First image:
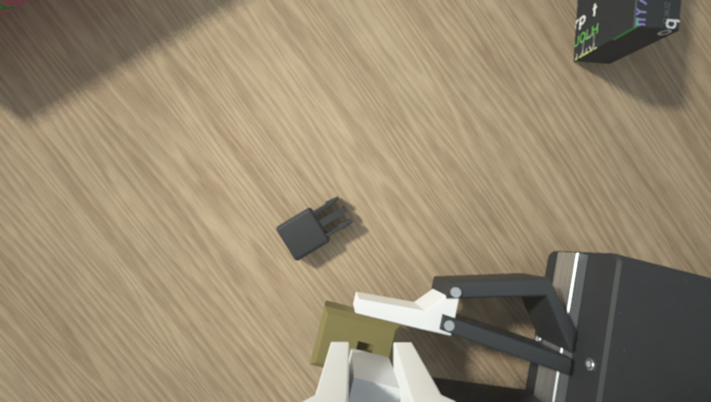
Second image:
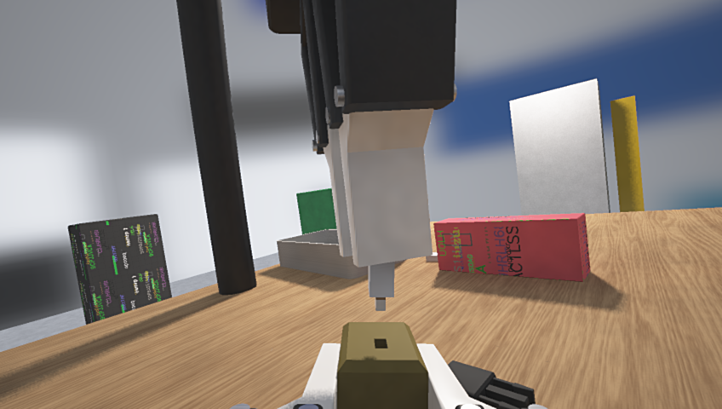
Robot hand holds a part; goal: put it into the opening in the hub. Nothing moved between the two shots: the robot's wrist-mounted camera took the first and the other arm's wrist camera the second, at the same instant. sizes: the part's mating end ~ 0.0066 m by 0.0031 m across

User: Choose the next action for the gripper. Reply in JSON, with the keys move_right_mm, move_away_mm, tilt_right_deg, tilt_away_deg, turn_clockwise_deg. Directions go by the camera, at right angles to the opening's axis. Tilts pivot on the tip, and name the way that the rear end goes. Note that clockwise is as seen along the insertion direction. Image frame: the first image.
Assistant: {"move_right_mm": 0.3, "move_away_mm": -0.2, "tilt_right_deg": 0, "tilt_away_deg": 0, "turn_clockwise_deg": 0}
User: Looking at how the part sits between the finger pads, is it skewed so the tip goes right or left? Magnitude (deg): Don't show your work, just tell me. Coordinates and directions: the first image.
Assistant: left, 2°
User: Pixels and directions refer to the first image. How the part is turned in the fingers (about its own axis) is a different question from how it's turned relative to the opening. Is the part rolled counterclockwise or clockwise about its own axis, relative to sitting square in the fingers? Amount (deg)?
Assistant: clockwise, 13°
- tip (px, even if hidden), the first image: [366, 357]
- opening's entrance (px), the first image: [365, 347]
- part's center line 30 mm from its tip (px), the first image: [373, 391]
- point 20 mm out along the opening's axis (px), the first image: [369, 364]
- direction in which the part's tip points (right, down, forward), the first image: [-0.05, 0.11, 0.99]
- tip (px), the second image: [379, 307]
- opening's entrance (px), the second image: [380, 343]
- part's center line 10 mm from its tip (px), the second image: [380, 277]
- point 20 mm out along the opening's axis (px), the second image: [381, 282]
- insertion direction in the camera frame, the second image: [-0.01, 1.00, 0.02]
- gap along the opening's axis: 11.6 mm
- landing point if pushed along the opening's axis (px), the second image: [379, 343]
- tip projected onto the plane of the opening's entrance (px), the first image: [364, 348]
